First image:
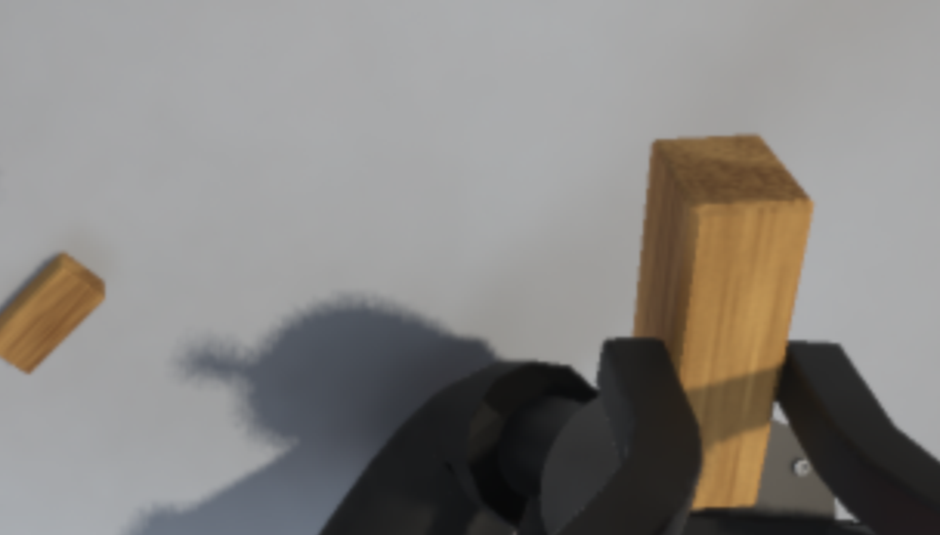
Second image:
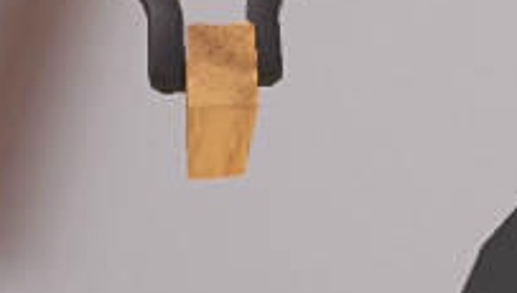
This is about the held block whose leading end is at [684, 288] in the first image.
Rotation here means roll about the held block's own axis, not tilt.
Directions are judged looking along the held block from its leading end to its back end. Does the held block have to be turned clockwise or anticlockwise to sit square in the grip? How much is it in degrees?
Anticlockwise, 5 deg

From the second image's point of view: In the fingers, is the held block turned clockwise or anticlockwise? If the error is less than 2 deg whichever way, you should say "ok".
Clockwise

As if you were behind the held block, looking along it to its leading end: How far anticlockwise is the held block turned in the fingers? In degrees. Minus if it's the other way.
5

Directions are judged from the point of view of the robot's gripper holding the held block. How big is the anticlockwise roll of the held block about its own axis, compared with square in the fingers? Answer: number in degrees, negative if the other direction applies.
5
